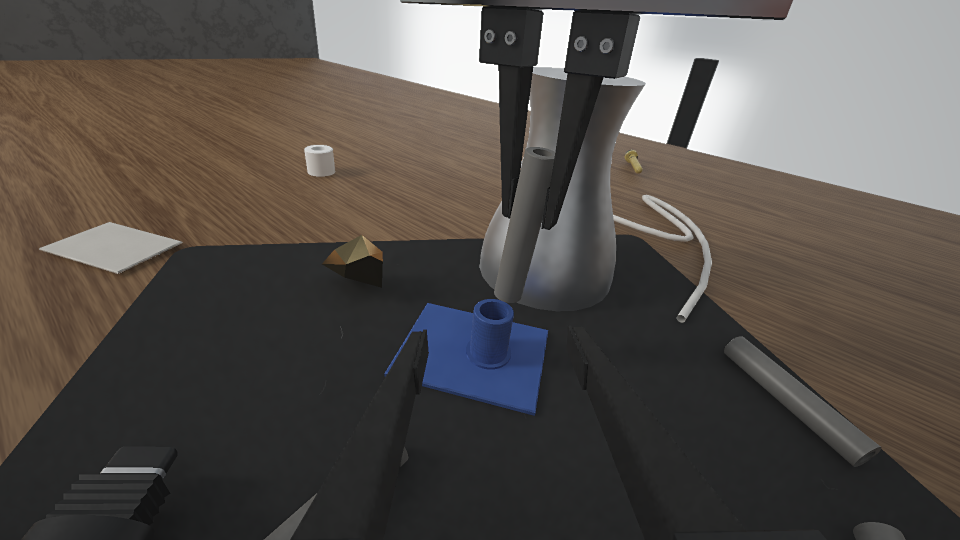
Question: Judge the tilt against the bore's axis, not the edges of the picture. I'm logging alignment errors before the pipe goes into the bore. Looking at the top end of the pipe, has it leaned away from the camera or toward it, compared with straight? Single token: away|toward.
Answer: toward
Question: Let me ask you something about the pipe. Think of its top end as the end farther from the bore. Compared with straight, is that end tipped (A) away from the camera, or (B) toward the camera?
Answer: B
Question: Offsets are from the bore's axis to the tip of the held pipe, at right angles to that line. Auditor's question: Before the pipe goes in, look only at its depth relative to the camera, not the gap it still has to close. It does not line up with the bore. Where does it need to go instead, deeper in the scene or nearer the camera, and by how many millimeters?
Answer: Nearer the camera, 4 mm
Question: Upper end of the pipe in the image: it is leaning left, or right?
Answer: right
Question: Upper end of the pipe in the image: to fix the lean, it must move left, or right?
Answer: left
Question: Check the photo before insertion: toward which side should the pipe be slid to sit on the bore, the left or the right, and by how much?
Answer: The left, 5 mm
